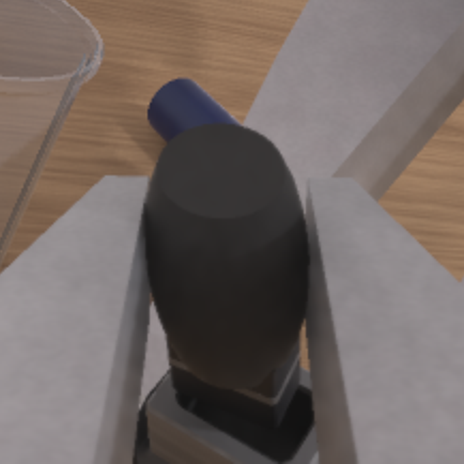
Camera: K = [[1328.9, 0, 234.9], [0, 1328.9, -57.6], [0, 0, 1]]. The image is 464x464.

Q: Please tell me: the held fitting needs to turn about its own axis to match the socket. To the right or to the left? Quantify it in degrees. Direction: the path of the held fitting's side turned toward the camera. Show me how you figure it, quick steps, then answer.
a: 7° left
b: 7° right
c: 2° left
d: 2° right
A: Across its leading end, its midline runs from (187, 364) to (287, 404)
Matched to the socket, that would run from (190, 359) to (284, 410)
So it's rolled about 7° to the right
Answer: a
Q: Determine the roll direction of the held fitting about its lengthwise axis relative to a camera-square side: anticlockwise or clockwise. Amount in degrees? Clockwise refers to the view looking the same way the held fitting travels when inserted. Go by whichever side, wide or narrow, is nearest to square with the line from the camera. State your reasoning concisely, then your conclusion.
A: Across its leading end, its midline runs from (187, 364) to (287, 404)
Square to the camera, that would run from (181, 388) to (291, 379)
So it's rolled about 29° clockwise
Answer: clockwise, 29°
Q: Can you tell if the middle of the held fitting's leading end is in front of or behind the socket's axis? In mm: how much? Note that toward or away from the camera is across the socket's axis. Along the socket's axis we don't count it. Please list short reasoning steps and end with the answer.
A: Leading end at (236, 384), socket at (249, 400)
Gap along the axis ≈ 0.6 mm
Pushed straight in, it lands at (236, 387)
Its miss has a component of 12.9 px away from the viewer
Scale that way ≈ 8.95 px/mm
Offset = 12.9 / 8.95 = 1.4 mm
Answer: behind, 1.4 mm
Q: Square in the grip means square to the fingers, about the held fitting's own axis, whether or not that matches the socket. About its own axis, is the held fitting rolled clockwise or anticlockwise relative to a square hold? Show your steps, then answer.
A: Across its leading end, its midline runs from (187, 364) to (287, 404)
Square in the fingers, that would run from (181, 385) to (291, 383)
So it's rolled about 25° clockwise
Answer: clockwise
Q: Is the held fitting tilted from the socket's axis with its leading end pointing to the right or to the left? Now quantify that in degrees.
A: right, 2°
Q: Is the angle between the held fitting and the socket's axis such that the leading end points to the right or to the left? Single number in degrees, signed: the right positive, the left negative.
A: 2
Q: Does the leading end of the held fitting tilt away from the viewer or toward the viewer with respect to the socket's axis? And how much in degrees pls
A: toward, 1°
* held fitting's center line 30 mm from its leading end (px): (223, 198)
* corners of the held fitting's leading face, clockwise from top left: (201, 339), (299, 378), (274, 431), (173, 389)
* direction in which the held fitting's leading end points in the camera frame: [0.04, 0.76, 0.65]
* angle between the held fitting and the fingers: 60°
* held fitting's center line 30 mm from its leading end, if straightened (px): (235, 203)
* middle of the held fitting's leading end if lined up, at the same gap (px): (249, 397)
